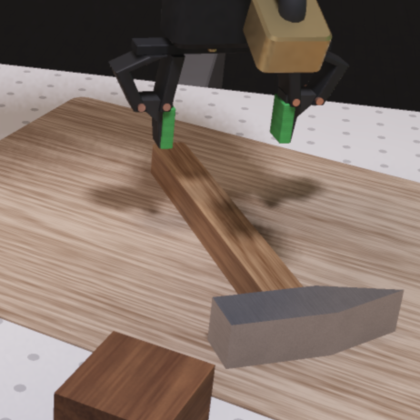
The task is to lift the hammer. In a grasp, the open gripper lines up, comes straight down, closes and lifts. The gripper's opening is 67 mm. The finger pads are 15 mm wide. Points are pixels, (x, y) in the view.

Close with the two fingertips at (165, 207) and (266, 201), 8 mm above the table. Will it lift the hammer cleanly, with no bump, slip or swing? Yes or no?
No
